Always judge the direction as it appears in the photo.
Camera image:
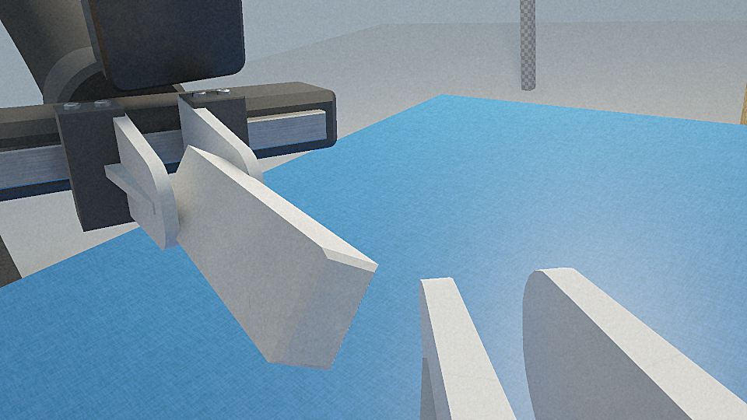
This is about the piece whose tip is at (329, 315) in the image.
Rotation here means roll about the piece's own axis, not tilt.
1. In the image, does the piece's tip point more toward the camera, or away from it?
toward
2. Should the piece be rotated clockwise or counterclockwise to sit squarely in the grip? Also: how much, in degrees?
30° counterclockwise
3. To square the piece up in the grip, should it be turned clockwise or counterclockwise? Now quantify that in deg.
30° counterclockwise
